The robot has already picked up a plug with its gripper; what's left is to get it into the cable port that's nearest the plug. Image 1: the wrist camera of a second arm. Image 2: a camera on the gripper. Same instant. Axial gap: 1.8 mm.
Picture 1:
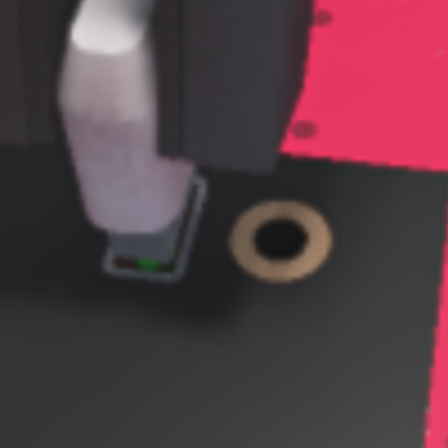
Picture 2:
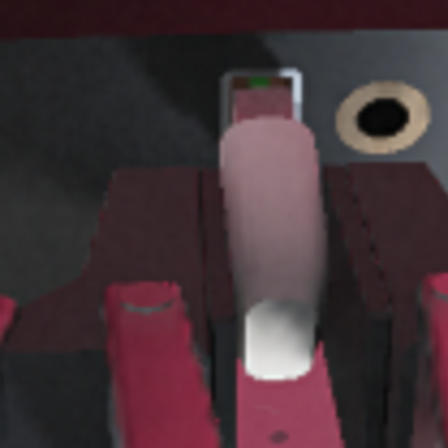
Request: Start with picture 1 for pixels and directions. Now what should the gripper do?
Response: It's lined up and straight, so push it straight in.

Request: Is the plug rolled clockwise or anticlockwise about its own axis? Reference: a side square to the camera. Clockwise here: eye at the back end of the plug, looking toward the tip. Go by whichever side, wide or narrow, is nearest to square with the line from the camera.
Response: clockwise
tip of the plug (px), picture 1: (154, 215)
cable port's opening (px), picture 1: (156, 224)
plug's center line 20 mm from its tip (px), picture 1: (134, 101)
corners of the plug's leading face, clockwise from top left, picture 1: (140, 169), (196, 175), (170, 264), (111, 256)
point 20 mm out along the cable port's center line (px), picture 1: (137, 113)
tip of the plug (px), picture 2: (261, 129)
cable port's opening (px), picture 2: (260, 121)
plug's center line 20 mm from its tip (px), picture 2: (271, 245)
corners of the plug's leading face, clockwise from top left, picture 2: (232, 87), (292, 86), (288, 169), (231, 170)
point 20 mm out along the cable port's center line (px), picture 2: (271, 235)
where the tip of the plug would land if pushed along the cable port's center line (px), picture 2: (260, 120)
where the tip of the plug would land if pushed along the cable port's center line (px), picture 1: (156, 223)
